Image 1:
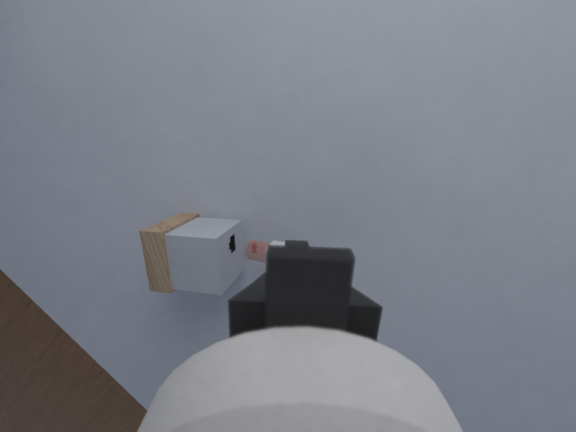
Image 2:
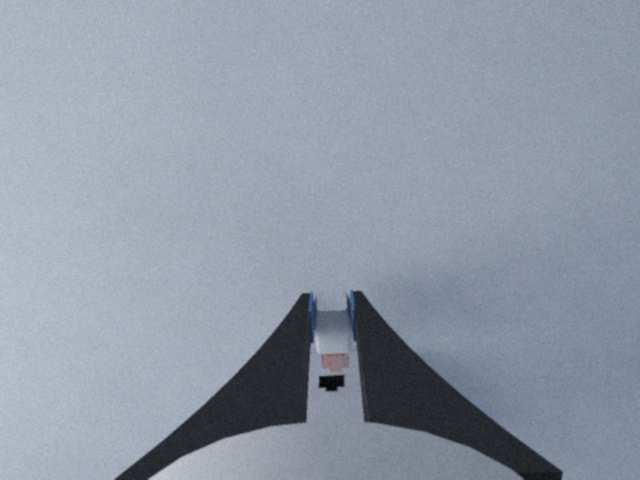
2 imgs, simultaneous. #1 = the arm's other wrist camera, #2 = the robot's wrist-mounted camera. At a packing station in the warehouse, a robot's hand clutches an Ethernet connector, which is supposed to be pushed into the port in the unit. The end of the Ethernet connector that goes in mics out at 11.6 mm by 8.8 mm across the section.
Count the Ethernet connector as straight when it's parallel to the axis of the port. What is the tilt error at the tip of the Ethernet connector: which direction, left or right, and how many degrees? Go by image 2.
Left, 3°
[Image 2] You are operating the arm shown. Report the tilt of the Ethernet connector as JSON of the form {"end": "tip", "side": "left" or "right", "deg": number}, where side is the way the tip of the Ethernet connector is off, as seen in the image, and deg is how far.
{"end": "tip", "side": "left", "deg": 3}
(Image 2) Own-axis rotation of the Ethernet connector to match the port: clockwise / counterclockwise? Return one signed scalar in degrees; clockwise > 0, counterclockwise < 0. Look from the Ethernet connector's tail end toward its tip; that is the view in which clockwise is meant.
2
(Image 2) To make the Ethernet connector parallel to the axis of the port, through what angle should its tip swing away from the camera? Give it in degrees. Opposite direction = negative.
-6
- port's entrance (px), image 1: (232, 243)
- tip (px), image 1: (249, 249)
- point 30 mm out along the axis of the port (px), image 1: (274, 247)
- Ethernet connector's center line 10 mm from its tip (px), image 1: (262, 252)
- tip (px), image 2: (335, 362)
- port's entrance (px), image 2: (331, 381)
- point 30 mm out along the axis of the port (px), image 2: (323, 333)
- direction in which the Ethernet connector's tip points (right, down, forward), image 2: [0.06, 0.79, 0.61]
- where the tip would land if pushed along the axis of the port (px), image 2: (338, 380)
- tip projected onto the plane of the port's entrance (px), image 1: (233, 247)
